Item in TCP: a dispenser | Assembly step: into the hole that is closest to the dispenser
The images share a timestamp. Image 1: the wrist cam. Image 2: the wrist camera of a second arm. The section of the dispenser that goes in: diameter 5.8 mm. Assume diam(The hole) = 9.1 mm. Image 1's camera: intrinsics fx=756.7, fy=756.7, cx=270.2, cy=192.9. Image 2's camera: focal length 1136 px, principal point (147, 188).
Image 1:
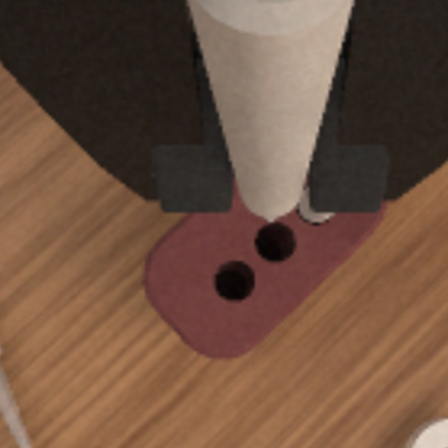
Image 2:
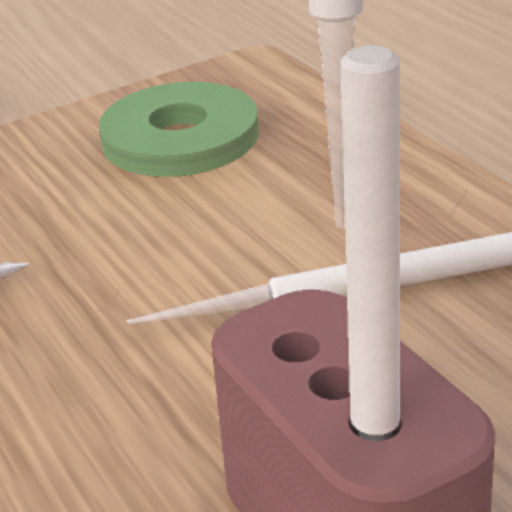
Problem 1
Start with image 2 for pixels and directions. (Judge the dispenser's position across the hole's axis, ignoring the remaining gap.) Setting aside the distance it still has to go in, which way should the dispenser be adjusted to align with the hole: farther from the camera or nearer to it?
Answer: Nearer
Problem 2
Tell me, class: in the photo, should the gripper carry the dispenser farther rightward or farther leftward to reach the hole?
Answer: It should carry it farther leftward.
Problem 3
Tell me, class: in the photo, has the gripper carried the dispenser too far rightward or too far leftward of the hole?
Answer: It has carried it too far rightward.
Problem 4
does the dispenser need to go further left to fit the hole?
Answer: yes
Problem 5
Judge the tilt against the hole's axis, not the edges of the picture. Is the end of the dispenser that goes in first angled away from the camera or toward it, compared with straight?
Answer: toward
